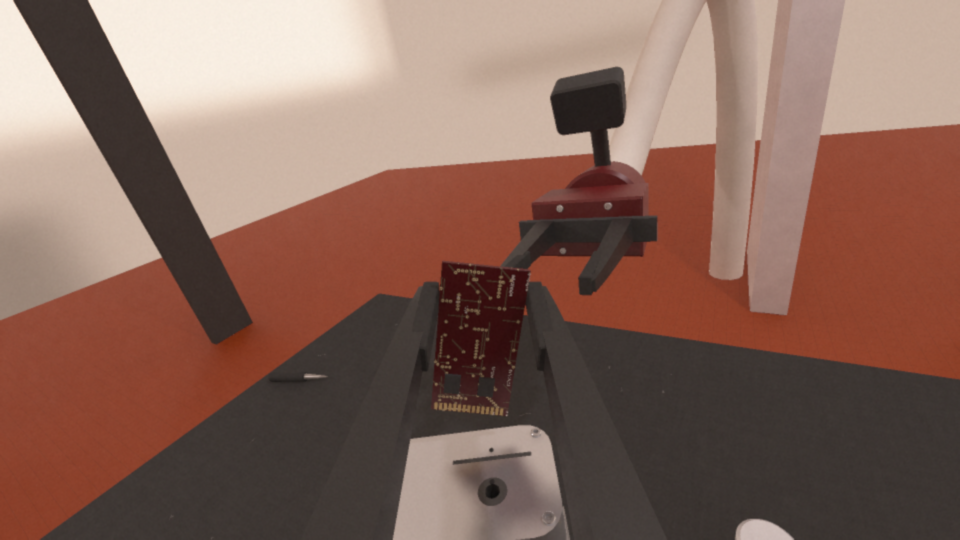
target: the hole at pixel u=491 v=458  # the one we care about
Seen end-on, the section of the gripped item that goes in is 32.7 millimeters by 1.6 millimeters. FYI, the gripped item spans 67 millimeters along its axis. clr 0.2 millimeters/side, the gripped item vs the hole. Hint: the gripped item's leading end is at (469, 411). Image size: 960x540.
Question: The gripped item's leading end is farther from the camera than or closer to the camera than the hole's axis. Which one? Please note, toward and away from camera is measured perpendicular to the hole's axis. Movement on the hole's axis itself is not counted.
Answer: farther
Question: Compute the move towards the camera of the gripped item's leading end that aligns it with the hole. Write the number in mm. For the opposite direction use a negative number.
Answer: 13.5
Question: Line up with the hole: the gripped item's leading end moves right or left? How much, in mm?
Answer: 4.4 mm right
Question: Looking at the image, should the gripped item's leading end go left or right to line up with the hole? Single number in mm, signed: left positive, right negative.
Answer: -4.4
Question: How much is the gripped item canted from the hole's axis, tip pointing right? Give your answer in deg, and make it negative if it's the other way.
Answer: -16.8
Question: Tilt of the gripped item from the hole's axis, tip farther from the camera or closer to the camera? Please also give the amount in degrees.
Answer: 1.2° closer
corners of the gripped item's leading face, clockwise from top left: (431, 406), (506, 413), (507, 416), (430, 409)
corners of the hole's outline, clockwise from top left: (452, 460), (531, 451), (531, 455), (452, 464)
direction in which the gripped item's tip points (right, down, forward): [-0.10, 0.93, 0.36]
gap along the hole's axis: 14.8 mm
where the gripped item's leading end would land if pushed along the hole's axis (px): (475, 436)
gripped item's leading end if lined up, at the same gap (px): (485, 432)
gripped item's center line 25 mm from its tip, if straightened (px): (457, 366)
